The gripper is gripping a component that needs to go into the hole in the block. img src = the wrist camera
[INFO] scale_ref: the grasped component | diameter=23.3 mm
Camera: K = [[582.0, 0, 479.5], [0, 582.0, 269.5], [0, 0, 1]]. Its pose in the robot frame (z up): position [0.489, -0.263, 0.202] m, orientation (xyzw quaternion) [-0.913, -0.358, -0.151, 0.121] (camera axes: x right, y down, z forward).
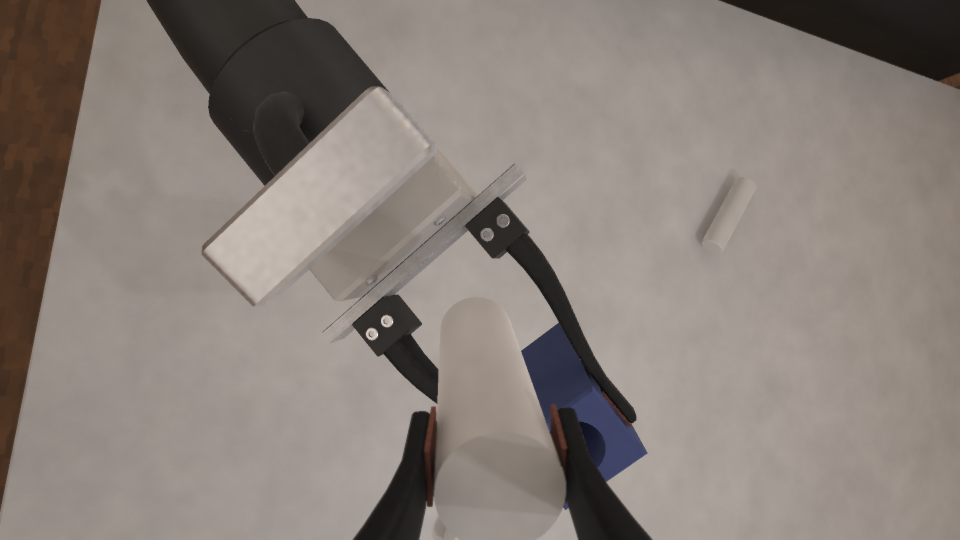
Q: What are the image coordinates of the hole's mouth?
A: (573, 450)
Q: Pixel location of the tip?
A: (475, 330)
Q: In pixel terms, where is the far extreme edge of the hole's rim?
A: (579, 477)
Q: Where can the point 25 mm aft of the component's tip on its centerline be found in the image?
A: (480, 358)
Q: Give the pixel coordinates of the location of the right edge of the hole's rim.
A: (605, 443)
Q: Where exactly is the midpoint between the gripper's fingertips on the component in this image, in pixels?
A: (493, 430)
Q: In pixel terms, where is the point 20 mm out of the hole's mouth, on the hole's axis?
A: (584, 482)
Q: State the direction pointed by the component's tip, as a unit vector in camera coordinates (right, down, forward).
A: [-0.05, -0.21, 0.98]
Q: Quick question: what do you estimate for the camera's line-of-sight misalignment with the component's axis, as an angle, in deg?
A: 18.4
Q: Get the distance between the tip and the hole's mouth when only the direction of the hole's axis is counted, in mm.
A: 14.2
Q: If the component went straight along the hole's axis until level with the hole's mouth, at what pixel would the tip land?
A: (475, 316)
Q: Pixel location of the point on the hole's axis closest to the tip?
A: (581, 472)
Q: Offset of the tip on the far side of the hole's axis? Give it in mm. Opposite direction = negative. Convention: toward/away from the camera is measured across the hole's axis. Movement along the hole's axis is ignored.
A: -59.7
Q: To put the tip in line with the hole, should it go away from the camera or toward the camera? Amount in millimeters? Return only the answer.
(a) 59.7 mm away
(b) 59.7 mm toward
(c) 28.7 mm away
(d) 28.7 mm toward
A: a
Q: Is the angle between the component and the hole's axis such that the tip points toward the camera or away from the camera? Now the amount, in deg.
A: 1.3° away
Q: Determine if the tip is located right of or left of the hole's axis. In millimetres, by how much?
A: 24.1 mm left
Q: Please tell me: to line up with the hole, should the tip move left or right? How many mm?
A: 24.1 mm right
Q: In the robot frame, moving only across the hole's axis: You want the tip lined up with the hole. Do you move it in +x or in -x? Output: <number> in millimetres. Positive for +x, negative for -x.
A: +63.5
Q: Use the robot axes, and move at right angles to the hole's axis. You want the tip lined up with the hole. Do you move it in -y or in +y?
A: -y
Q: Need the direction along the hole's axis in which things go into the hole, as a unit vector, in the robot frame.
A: [0.00, 0.48, -0.88]
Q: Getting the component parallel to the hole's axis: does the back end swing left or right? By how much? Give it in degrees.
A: 2.2° left
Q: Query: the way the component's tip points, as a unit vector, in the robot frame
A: [0.00, 0.44, -0.90]
